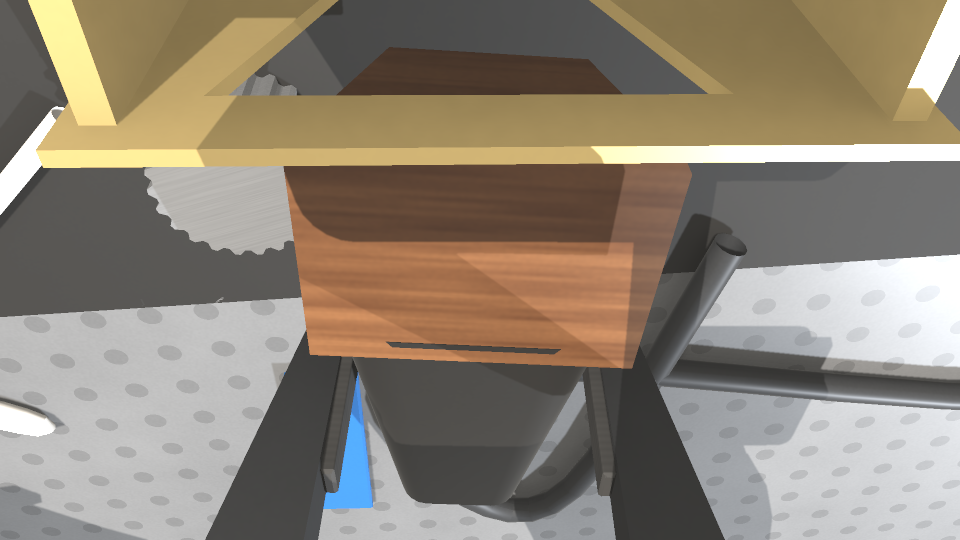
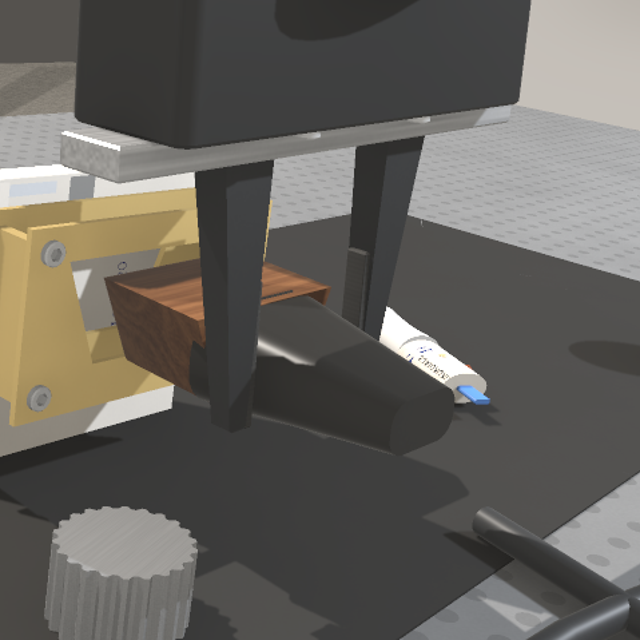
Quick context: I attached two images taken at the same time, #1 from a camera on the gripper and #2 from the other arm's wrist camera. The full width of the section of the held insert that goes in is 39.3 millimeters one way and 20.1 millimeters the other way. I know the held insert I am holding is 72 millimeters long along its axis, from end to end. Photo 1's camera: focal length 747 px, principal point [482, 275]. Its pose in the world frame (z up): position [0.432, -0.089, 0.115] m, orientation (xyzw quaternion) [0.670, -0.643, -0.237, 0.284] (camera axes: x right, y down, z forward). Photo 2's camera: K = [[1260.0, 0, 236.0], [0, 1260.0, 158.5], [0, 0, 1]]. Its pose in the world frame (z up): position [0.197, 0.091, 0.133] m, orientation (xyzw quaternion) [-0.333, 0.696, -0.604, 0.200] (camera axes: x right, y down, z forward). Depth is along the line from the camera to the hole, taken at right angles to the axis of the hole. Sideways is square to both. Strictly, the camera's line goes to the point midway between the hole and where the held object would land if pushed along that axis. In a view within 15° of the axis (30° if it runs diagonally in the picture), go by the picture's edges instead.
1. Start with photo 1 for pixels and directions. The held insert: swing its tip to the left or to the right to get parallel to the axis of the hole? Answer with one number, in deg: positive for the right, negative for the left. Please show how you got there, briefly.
Tip at [489, 95]
50 mm back along its center line: [466, 394]
If it were straight, that would be at [480, 393]
The difference has a component of 14.0 px to the left
At about 6.68 px/mm, that's 14.0 / 6.68 = 2.1 mm
Its back end leans asin(2.1 / 50) = 2° that way, so its tip points to the right
Answer: -2
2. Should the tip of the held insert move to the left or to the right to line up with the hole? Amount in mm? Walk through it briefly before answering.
Tip at [489, 95], hole at [468, 46]
Gap along the axis ≈ 5.1 mm
Pushed straight in, it lands at [491, 49]
Its miss has a component of 22.7 px to the right
Scale that way ≈ 10.06 px/mm
Offset = 22.7 / 10.06 = 2.3 mm
Answer: 2.3 mm left
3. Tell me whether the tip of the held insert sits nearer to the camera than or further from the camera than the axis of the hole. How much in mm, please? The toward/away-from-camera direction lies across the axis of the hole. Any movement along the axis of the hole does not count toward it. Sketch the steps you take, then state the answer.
Photo 1: tip at [489, 95], hole at [468, 46]
Photo 2: tip at [166, 304], hole at [143, 302]
Let g be the gap along the axis, d the offset away from photo 1's camera, and s the offset to the right in photo 1
s ≈ 2.3 mm
In photo 1 it looks 4.8 mm out along the axis: 0.9 g - 0.44 d + 0.01 s = 4.8
In photo 2 it looks -1.5 mm across the axis (down is positive): 0.88 d - 0.47 s = -1.5
Solving: g = 5.1 mm, d = -0.5 mm
Answer: 0.5 mm nearer
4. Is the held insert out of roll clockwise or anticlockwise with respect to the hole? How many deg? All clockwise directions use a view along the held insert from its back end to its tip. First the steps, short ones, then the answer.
Across its tip, its midline runs from [317, 85] to [659, 105]
Matched to the hole, that would run from [315, 89] to [657, 101]
So it's rolled about 3° anticlockwise
Answer: 3° anticlockwise
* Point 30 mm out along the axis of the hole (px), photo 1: [466, 268]
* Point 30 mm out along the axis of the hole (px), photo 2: [240, 344]
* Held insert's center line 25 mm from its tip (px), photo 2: [244, 340]
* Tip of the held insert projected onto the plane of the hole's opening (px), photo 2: [151, 298]
